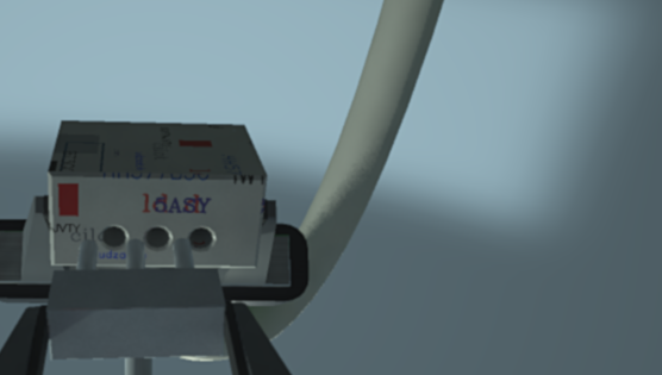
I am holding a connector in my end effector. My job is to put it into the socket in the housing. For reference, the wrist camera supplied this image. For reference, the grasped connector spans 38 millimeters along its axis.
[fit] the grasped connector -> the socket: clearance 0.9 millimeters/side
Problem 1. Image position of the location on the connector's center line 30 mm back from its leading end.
(136, 312)

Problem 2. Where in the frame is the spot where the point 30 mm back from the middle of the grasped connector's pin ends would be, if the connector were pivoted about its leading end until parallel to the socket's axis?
(136, 312)

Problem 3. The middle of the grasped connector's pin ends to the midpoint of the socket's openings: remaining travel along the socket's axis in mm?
11.3 mm

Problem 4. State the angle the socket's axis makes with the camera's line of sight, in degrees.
28 degrees

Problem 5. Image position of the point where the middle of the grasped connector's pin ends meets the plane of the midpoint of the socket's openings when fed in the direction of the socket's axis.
(135, 226)

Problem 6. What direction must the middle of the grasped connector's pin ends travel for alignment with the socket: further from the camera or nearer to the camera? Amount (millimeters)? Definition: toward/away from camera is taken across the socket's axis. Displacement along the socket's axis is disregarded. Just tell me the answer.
Further, 4.0 mm

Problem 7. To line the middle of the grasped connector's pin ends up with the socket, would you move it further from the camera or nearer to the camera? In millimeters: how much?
Further, 4.0 mm

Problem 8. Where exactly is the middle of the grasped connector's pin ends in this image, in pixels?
(135, 246)

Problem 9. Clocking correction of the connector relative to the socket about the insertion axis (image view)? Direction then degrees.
CW 2 deg

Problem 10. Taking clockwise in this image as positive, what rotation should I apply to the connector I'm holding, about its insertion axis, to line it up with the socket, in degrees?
+2°

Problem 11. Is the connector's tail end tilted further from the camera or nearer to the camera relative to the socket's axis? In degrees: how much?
0 degrees

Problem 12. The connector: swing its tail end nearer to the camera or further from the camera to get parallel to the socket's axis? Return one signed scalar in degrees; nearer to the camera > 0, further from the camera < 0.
0

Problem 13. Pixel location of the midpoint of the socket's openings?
(157, 238)
